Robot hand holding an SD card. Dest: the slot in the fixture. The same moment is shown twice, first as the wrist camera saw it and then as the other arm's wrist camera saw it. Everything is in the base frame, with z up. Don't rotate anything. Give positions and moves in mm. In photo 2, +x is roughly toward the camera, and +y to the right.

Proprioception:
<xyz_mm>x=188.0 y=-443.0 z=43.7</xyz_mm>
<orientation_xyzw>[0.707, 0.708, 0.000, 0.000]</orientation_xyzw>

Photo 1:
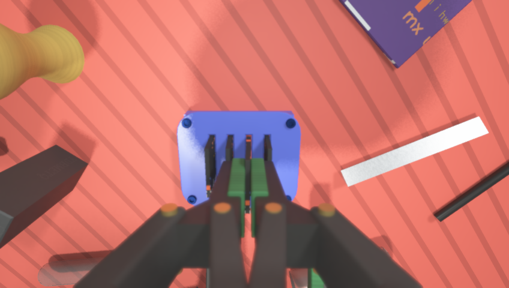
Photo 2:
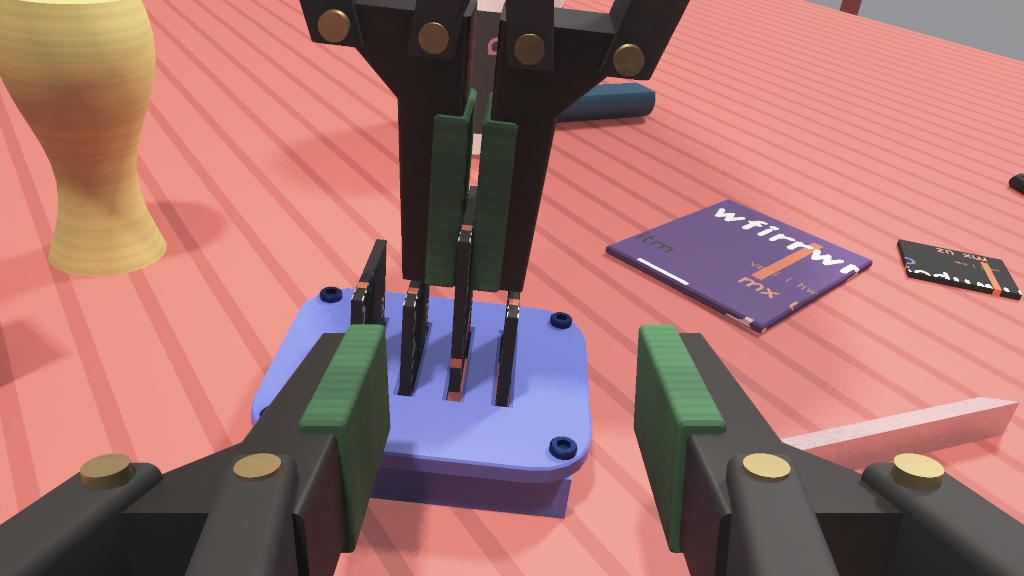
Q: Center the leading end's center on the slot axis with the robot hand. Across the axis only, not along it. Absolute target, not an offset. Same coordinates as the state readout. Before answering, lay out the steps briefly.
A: Now at x=188.0 y=-443.0 z=43.7
Move by x=0.2 y=0.0 z=0.0
x: 188.0 + 0.2 = 188.2
y: -443.0 + 0.0 = -443.0
z: 43.7 + 0.0 = 43.7
So: x=188.2 y=-443.0 z=43.7
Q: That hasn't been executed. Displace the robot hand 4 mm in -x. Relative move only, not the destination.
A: x=-4.0 y=0.0 z=0.0
